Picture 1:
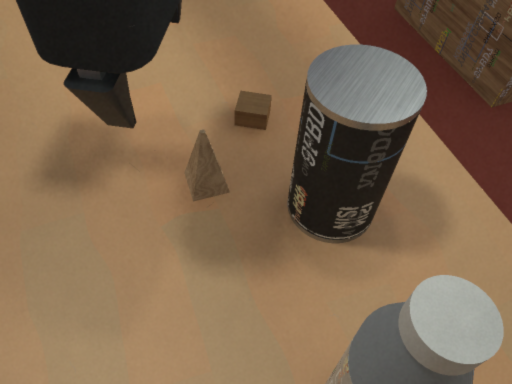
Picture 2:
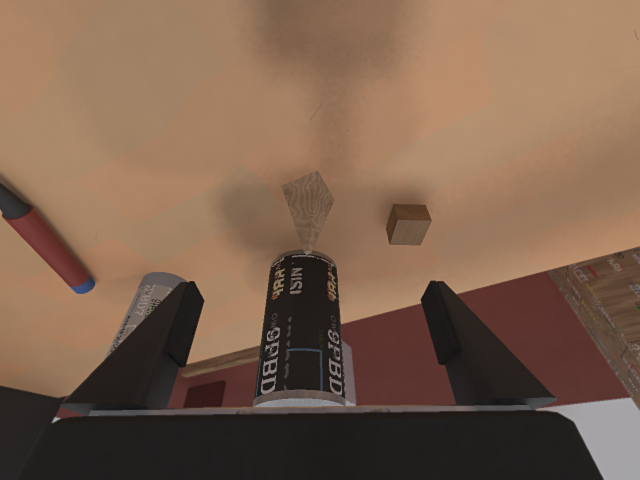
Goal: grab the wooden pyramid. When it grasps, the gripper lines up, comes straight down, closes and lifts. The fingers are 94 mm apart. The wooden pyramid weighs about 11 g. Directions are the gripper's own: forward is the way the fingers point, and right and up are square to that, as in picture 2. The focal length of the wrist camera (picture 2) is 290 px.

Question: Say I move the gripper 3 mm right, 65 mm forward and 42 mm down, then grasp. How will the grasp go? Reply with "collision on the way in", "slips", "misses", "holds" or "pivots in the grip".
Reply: slips

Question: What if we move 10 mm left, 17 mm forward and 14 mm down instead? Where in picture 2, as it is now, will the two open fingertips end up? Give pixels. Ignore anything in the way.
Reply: (196, 275) and (387, 275)

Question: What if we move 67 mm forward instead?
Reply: (231, 189) and (394, 190)

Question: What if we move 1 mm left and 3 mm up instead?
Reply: (196, 286) and (425, 286)

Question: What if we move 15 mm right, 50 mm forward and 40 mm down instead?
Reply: (262, 257) and (409, 256)
